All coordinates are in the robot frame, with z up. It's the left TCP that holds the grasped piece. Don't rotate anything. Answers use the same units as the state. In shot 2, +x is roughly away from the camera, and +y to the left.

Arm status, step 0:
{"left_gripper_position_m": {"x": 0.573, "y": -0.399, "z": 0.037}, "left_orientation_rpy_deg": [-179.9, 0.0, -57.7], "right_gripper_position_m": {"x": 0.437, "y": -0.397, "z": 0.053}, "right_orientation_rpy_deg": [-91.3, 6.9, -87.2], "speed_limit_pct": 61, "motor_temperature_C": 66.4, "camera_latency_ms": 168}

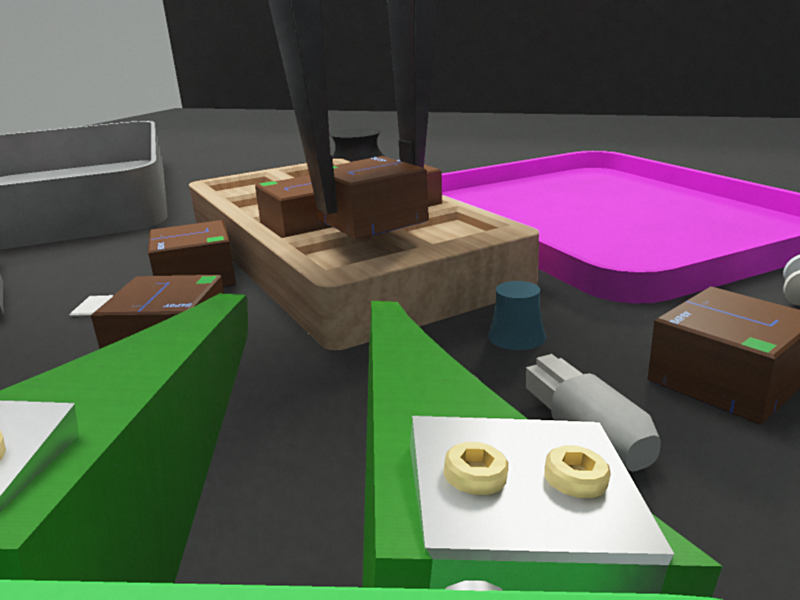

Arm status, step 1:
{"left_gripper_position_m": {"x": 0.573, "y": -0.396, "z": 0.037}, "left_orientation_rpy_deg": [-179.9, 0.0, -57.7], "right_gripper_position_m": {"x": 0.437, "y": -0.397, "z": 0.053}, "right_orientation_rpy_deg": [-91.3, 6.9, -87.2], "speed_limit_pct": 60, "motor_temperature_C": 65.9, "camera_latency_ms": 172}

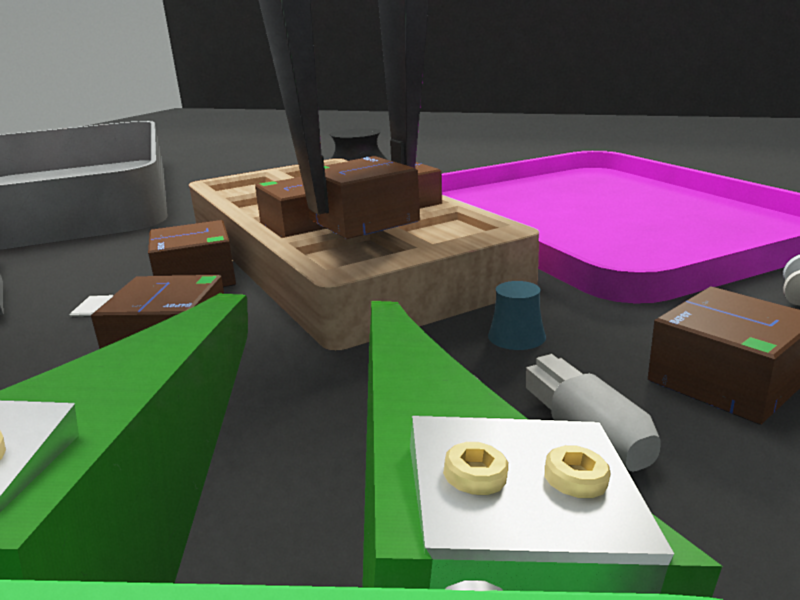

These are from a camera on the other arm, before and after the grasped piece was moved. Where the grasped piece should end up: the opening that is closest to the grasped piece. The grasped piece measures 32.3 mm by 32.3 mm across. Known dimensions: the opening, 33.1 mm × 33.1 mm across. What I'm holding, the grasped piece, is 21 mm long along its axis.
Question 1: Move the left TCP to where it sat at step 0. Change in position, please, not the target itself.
{"x": 0.000, "y": -0.003, "z": 0.000}
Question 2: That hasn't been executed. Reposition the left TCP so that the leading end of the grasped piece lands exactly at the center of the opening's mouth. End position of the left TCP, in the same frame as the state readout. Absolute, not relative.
{"x": 0.561, "y": -0.391, "z": 0.031}
